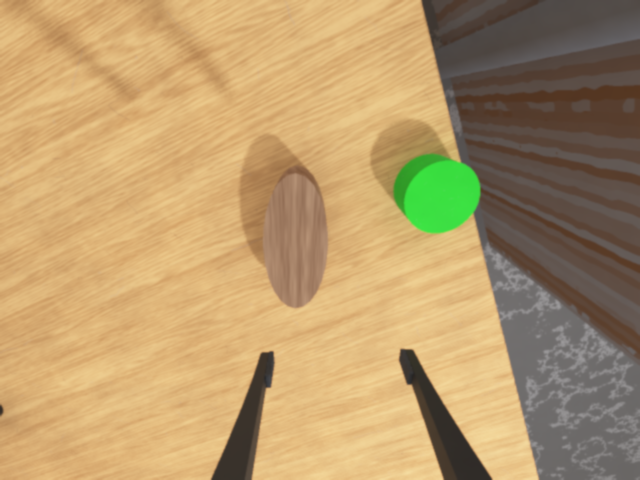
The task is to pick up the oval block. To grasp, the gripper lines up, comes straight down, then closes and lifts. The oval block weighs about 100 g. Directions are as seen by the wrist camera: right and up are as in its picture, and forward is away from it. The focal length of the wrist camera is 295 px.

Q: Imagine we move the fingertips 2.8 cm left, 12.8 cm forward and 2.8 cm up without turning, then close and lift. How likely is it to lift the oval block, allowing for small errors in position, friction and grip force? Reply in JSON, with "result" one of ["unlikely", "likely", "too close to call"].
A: {"result": "likely"}

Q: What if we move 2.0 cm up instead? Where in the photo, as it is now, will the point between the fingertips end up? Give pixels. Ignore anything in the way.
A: (337, 314)

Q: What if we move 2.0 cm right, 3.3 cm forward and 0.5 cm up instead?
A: (366, 325)

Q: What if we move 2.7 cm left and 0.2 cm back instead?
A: (280, 356)

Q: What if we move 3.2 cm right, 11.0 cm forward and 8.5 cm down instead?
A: (366, 404)

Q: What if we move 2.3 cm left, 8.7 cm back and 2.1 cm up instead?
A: (242, 423)

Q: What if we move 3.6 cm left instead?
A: (262, 355)

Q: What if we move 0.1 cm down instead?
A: (337, 356)

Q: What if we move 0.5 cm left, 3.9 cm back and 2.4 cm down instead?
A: (329, 466)
